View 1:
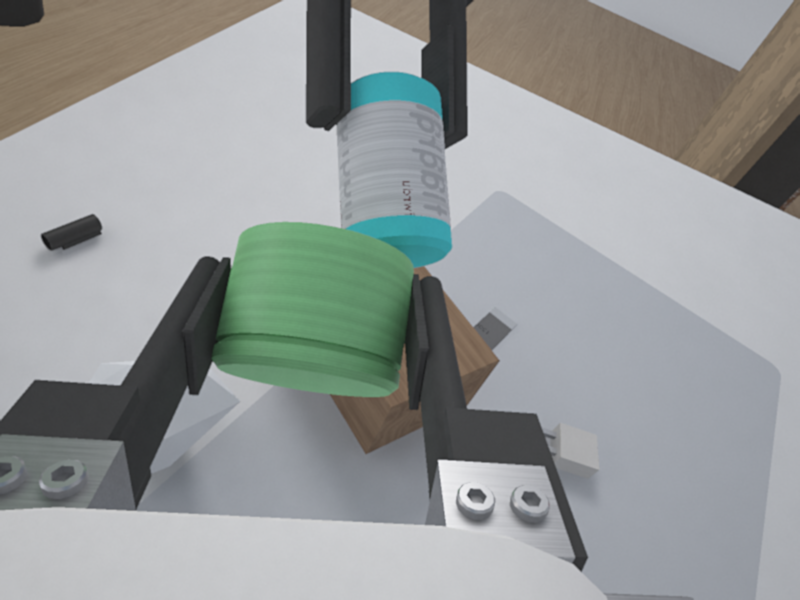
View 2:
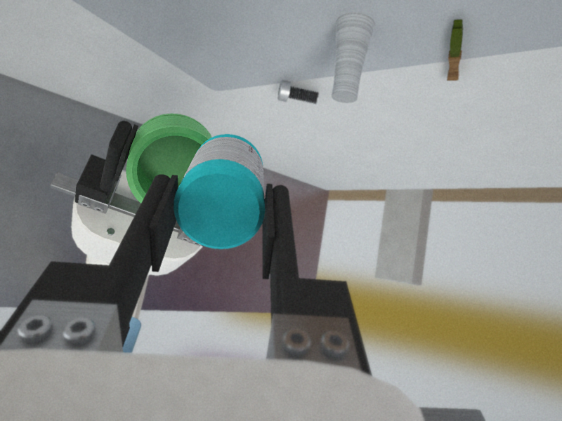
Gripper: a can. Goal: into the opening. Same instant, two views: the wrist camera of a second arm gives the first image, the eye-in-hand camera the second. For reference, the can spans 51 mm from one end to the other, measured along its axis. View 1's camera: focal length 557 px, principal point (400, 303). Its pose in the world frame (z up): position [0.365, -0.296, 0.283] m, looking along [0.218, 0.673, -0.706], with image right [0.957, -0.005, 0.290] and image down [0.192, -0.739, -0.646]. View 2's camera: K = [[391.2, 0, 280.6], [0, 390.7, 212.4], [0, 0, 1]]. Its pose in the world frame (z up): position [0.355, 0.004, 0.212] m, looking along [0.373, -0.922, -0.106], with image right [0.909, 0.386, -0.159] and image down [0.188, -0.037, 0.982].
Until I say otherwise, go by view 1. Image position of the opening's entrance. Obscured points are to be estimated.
(327, 259)
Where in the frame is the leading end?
(397, 258)
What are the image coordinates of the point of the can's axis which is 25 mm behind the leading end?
(392, 178)
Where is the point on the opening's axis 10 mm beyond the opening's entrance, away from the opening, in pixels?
(333, 224)
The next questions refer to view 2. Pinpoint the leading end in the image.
(228, 167)
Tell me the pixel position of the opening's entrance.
(176, 173)
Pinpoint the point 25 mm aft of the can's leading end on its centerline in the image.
(224, 185)
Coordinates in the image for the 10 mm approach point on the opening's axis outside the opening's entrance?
(177, 181)
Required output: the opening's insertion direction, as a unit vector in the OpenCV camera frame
[-0.27, -0.42, 0.87]
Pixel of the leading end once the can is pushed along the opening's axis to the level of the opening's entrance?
(226, 161)
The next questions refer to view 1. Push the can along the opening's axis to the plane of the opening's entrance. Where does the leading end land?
(393, 287)
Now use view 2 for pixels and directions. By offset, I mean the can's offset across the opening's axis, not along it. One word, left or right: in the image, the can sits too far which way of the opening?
right
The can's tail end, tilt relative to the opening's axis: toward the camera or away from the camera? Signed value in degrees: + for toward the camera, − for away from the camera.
4
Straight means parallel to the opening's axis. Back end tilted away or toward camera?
toward
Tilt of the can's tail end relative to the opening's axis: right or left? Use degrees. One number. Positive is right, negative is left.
-12
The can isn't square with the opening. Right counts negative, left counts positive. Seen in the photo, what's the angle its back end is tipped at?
12°
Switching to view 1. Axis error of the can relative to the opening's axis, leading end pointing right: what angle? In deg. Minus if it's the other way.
12
